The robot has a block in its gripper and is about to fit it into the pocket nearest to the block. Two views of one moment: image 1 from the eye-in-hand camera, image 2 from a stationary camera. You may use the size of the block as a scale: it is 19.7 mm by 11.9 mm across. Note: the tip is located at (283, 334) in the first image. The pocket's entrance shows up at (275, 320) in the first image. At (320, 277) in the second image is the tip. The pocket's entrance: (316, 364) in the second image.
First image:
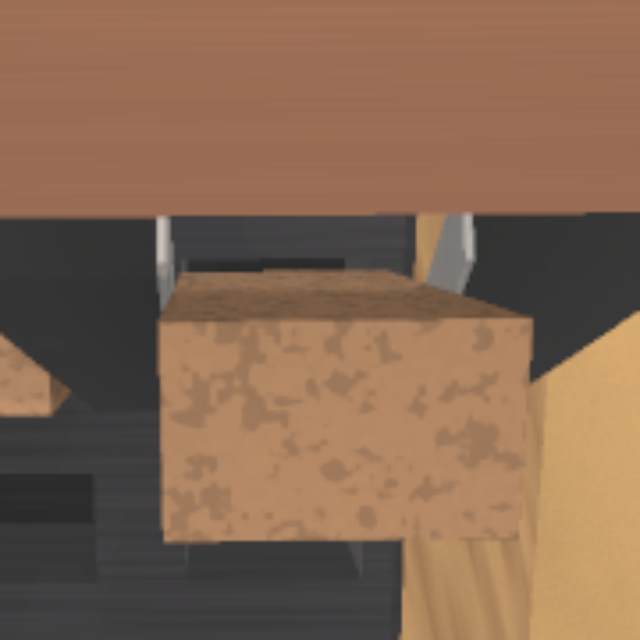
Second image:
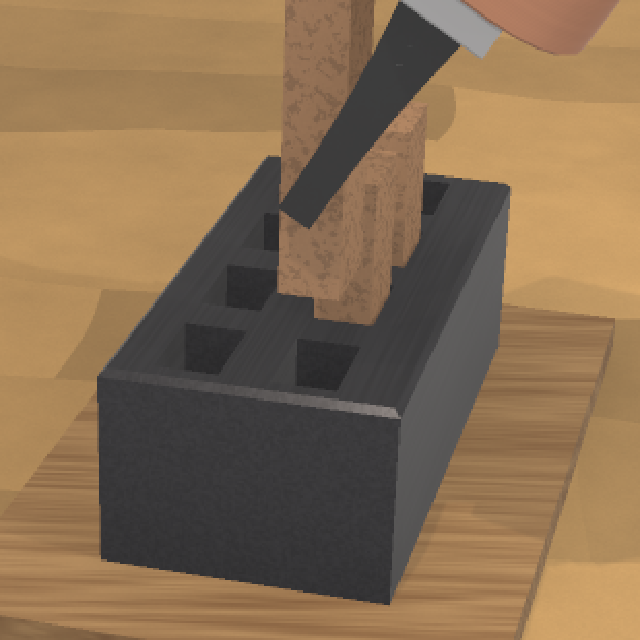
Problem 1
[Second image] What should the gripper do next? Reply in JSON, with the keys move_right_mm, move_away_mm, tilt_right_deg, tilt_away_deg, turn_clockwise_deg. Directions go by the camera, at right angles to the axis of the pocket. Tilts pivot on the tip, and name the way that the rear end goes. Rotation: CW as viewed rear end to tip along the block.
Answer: {"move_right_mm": -0.1, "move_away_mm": 0.0, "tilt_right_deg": 0, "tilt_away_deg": 0, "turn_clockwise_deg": 0}
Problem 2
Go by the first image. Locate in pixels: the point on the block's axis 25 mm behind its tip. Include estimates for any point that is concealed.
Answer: (299, 361)
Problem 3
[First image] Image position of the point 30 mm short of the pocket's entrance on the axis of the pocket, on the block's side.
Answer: (289, 347)
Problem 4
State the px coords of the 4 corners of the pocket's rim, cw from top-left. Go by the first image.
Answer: (180, 259), (371, 258), (368, 379), (182, 380)
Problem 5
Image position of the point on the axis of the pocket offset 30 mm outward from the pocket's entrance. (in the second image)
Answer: (321, 221)
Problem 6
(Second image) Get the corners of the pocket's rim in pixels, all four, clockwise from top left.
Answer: (297, 338), (361, 346), (336, 391), (270, 382)
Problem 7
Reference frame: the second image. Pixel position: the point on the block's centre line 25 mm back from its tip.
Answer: (325, 154)
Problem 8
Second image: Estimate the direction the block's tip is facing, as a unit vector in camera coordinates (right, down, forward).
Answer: [-0.03, 0.86, 0.52]
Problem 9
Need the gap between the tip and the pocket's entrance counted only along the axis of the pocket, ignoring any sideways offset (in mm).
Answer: 19
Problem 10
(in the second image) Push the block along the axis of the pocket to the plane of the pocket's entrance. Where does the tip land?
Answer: (317, 364)
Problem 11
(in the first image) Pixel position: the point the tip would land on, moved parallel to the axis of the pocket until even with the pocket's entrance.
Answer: (275, 319)
